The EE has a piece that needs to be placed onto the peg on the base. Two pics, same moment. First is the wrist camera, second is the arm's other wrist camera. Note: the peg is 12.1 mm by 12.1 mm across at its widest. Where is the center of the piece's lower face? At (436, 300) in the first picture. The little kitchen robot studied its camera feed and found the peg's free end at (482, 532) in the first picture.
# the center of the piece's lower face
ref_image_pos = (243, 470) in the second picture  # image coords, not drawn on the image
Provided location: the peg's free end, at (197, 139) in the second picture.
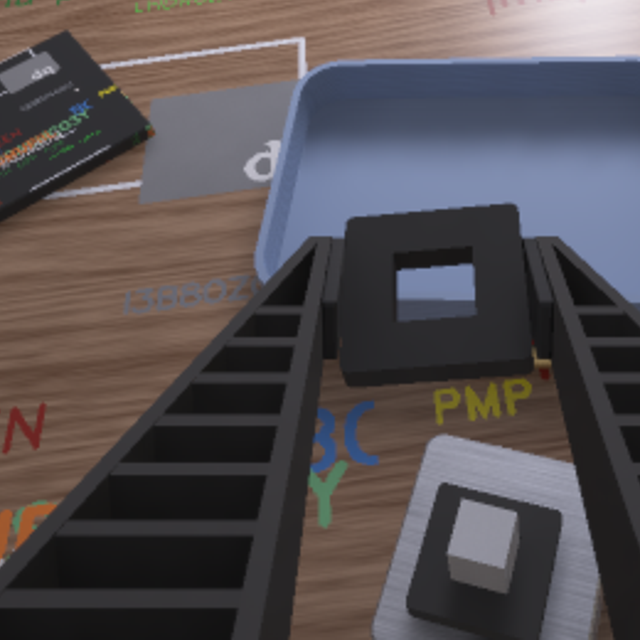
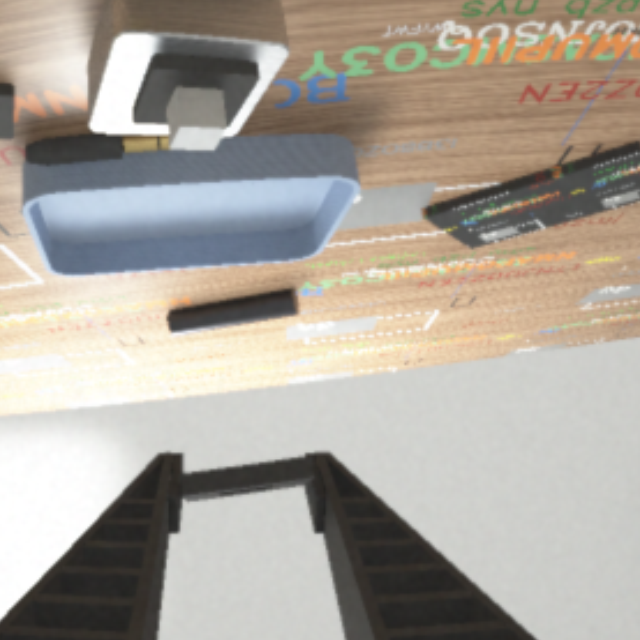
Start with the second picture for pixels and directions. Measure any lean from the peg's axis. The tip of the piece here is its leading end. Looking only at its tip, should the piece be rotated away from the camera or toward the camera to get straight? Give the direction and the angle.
Toward the camera, 2°
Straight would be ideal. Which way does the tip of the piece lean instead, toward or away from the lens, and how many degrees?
Away from the lens, 2°
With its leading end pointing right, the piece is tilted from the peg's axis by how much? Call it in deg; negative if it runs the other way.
-2
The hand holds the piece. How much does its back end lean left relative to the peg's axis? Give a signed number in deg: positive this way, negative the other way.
-2
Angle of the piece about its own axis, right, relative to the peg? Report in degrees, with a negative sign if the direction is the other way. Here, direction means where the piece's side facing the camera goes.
-17
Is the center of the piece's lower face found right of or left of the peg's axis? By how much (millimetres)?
Right, 3 mm
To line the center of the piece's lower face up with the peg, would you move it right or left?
Left
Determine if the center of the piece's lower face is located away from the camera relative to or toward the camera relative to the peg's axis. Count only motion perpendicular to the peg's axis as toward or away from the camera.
Toward
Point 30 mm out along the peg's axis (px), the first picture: (474, 460)
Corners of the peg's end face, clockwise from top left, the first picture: (461, 498), (517, 512), (504, 568), (446, 553)
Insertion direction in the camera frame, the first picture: [0.10, 0.75, 0.66]
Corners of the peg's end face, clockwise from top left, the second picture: (180, 126), (227, 129), (213, 150), (169, 148)
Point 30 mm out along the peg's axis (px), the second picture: (208, 247)
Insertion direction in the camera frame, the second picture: [-0.10, -0.97, 0.24]
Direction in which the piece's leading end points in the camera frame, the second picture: [-0.14, -0.95, 0.27]
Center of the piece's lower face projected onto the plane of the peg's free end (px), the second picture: (208, 134)
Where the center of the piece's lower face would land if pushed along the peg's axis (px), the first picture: (469, 543)
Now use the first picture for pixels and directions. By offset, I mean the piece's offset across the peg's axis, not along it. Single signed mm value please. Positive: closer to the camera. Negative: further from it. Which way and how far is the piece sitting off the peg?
2
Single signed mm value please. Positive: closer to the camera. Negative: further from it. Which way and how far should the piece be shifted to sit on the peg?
-2
